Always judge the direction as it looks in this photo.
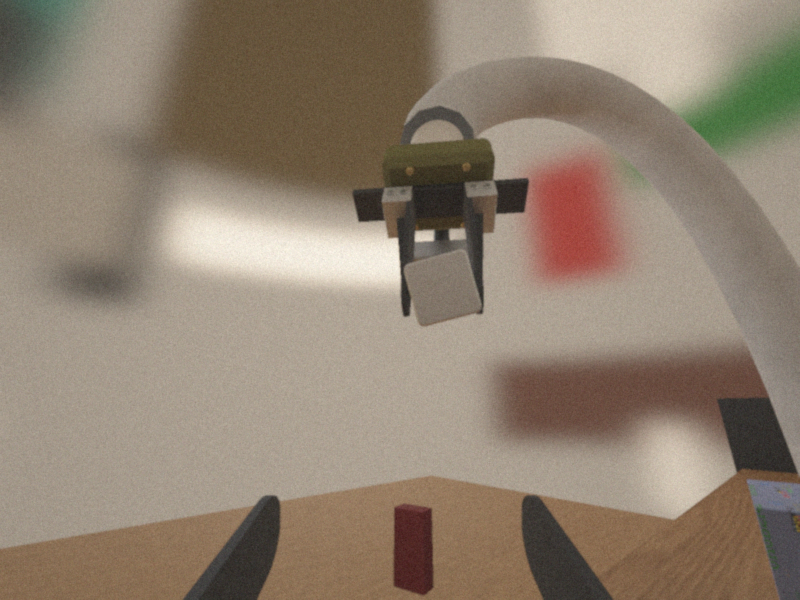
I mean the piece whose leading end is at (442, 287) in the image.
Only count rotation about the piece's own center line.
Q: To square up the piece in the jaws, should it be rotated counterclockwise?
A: no

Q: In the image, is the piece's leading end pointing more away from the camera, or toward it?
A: toward
